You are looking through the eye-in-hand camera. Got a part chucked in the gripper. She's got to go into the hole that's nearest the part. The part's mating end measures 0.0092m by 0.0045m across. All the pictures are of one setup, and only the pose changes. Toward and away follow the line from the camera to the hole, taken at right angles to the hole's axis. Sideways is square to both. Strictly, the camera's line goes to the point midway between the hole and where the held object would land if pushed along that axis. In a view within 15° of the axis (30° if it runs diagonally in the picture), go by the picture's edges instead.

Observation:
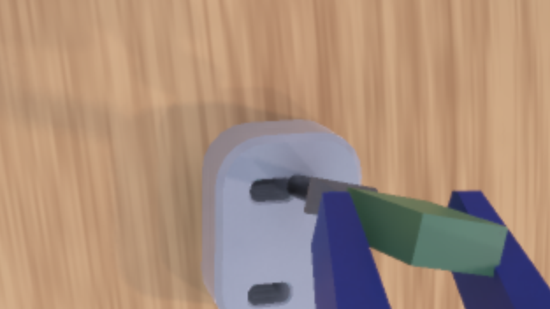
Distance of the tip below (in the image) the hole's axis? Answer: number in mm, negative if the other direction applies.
-1.0
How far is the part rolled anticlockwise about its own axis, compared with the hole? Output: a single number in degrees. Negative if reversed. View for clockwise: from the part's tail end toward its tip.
-14

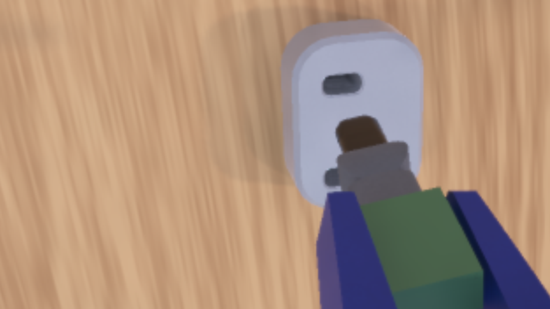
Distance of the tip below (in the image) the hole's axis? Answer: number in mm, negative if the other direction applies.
0.5
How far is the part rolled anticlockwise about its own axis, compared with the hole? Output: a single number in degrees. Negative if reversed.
9

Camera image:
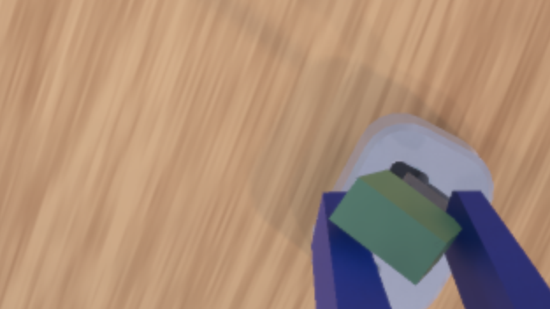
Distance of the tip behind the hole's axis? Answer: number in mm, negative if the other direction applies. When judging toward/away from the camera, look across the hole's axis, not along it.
4.2
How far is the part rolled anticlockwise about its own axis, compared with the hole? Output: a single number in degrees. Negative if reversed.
-6

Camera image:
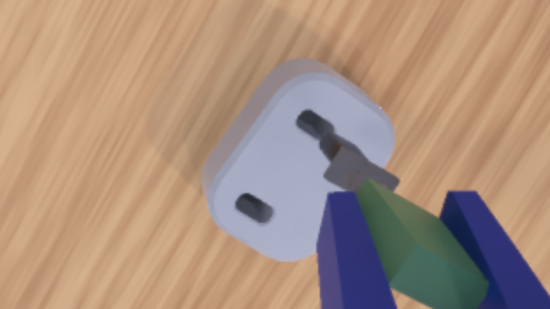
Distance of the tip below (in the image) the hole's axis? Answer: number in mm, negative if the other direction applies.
-1.2
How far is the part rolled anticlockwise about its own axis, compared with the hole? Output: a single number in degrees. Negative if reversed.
3
